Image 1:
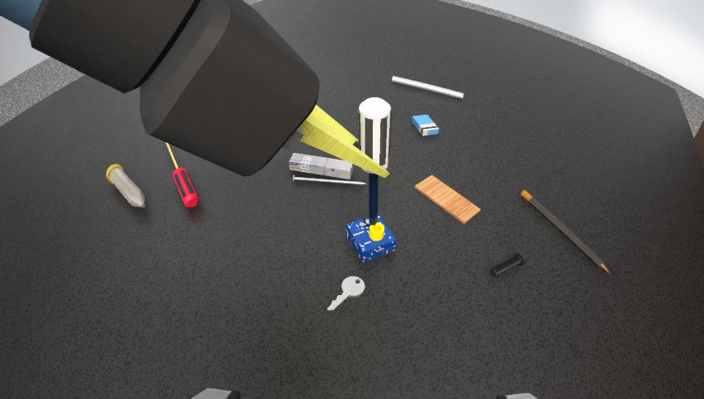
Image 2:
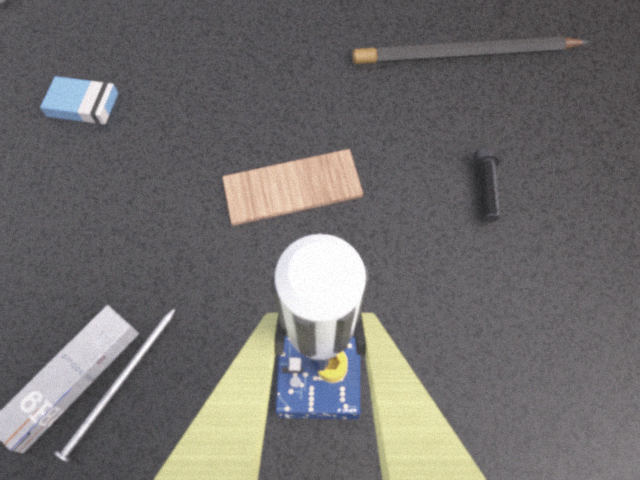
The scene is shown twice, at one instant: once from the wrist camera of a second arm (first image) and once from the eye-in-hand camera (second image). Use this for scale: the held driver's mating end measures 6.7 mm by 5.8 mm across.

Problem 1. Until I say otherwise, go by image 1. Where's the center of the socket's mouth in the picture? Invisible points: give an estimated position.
(377, 228)
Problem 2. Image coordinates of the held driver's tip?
(373, 222)
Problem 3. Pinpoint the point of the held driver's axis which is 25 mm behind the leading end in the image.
(373, 202)
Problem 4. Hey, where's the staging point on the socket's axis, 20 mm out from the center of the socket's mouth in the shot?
(378, 211)
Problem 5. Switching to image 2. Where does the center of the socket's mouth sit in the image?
(331, 362)
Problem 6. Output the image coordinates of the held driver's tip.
(320, 364)
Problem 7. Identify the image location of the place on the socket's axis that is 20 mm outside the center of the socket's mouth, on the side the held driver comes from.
(330, 348)
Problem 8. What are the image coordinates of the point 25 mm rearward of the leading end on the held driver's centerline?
(320, 352)
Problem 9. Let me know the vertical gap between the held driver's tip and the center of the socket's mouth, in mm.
2.6
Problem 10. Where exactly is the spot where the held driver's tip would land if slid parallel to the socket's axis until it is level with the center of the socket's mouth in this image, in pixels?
(320, 365)
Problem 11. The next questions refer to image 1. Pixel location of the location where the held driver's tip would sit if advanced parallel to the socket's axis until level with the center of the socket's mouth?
(372, 224)
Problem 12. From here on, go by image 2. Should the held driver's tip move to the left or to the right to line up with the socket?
right
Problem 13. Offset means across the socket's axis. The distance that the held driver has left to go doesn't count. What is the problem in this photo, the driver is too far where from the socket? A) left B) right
A
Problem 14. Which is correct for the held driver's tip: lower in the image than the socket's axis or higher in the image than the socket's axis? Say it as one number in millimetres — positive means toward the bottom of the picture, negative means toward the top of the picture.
1.4
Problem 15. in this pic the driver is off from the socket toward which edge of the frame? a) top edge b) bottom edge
b
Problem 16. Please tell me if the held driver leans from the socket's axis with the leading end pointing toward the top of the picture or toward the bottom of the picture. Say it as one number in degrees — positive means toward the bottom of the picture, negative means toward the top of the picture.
-5
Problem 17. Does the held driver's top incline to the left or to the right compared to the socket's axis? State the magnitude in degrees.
2 deg right
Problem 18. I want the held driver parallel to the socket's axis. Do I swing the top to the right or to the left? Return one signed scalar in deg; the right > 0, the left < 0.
-2
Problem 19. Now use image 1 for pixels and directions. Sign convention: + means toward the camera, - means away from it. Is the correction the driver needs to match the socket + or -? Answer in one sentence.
The correction is +.
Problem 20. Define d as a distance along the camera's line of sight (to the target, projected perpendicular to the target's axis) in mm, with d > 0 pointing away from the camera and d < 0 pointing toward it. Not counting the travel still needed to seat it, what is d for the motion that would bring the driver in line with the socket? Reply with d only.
-2.9
